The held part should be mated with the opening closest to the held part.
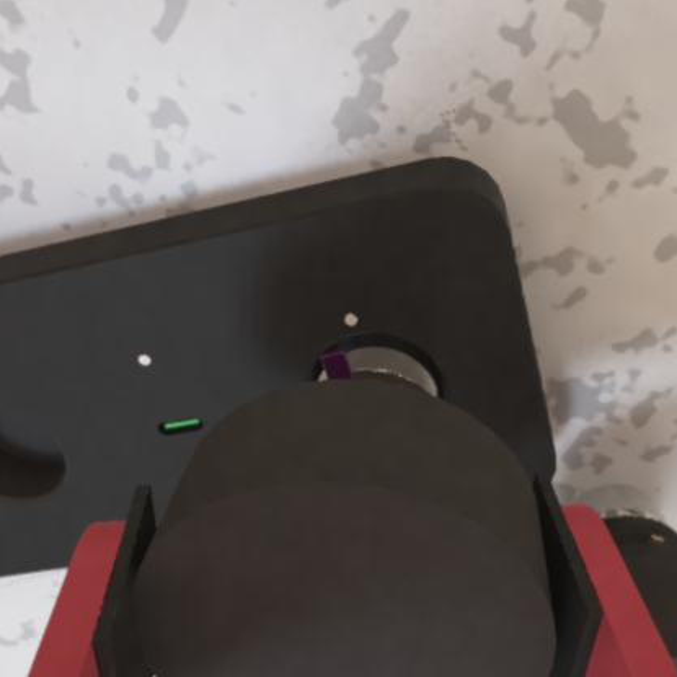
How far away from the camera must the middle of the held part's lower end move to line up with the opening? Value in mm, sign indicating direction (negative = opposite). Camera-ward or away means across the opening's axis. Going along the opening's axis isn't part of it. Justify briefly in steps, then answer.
Leading end at (377,395), opening at (376,392)
Gap along the axis ≈ 0.5 mm
Pushed straight in, it lands at (377,394)
Its miss has a component of 1.4 px farther from the camera
Scale that way ≈ 4.48 px/mm
Offset = 1.4 / 4.48 = 0.3 mm
=> -0.3

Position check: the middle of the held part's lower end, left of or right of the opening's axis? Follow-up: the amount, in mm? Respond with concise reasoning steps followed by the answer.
Leading end at (377,395), opening at (376,392)
Gap along the axis ≈ 0.5 mm
Pushed straight in, it lands at (377,394)
Its miss has a component of 1.3 px right
Scale that way ≈ 5.66 px/mm
Offset = 1.3 / 5.66 = 0.2 mm
=> right, 0.2 mm

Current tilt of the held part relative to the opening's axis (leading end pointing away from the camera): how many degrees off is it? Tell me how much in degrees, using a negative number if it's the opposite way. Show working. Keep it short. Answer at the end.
If it were straight, the held part would be seen about 39° from end-on
It's seen about 37° from end-on
Its back end leans 39 - 37 = 2° closer to the camera, so its leading end points farther from the camera
=> 2

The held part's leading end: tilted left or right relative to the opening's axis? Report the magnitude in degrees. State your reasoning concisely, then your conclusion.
Leading end at (377,395)
30 mm back along its center line: (358,523)
If it were straight, that would be at (359,529)
The difference has a component of 1.2 px left
At about 7.12 px/mm, that's 1.2 / 7.12 = 0.2 mm
Its back end leans asin(0.2 / 30) = 0° that way
=> 0°

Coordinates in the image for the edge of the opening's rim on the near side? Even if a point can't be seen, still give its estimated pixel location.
(383,336)

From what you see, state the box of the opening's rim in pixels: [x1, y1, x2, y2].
[309, 336, 443, 443]

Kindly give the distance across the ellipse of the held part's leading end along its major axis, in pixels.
116 px

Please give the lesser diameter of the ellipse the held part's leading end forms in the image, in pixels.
93 px

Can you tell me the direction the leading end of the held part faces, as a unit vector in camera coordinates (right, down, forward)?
[0.06, -0.46, 0.88]

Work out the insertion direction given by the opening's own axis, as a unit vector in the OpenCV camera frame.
[0.05, -0.50, 0.87]

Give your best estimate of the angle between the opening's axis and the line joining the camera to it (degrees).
38°

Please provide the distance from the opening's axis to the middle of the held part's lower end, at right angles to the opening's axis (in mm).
0.4 mm
